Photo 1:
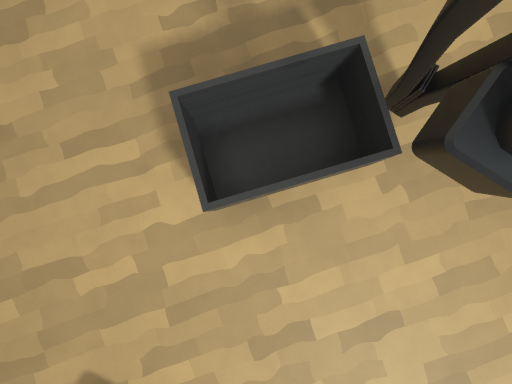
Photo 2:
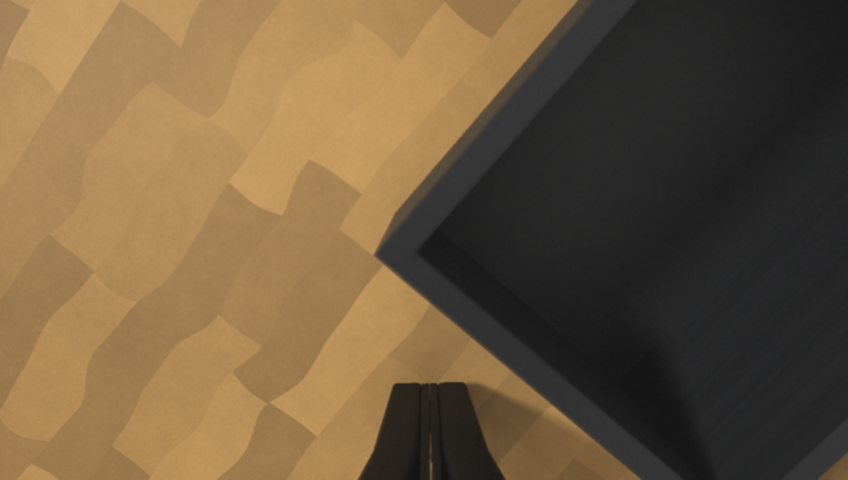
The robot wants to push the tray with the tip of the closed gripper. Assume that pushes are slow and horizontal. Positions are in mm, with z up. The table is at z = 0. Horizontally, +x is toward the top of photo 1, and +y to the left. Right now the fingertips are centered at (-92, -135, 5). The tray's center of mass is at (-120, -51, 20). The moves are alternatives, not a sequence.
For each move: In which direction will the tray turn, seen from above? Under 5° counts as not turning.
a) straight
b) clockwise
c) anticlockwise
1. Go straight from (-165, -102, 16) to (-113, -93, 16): c
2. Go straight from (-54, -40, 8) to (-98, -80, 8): b
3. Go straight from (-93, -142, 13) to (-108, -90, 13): a
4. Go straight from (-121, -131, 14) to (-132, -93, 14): b
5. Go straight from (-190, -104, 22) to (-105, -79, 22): c
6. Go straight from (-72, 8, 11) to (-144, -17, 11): c
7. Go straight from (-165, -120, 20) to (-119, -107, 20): c
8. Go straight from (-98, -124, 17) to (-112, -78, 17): a
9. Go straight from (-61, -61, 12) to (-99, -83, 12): b
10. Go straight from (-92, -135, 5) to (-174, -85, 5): b
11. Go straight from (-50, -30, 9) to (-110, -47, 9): a
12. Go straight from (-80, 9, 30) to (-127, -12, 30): c
